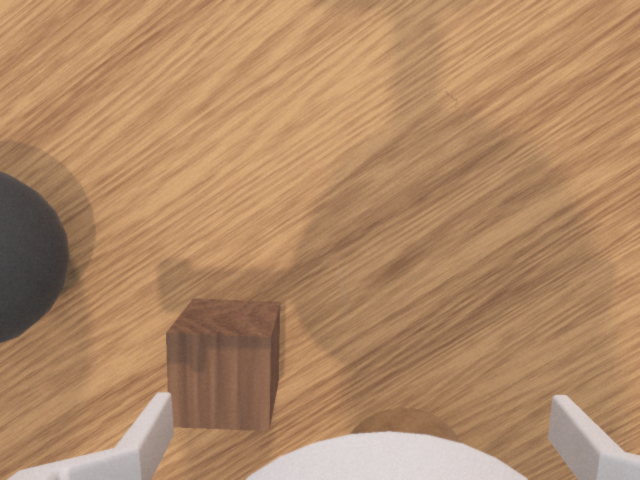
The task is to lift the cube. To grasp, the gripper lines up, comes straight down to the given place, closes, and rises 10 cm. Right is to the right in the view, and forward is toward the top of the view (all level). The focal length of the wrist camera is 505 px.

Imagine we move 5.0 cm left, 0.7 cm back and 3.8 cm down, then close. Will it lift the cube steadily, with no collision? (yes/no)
yes

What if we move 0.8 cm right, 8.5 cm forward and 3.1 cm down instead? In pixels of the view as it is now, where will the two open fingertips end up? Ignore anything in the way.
(209, 115) and (558, 115)

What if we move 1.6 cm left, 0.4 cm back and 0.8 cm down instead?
(129, 412) and (485, 414)

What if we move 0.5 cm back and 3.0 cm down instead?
(199, 380) and (511, 382)

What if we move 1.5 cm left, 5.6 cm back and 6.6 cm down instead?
(190, 447) and (438, 449)
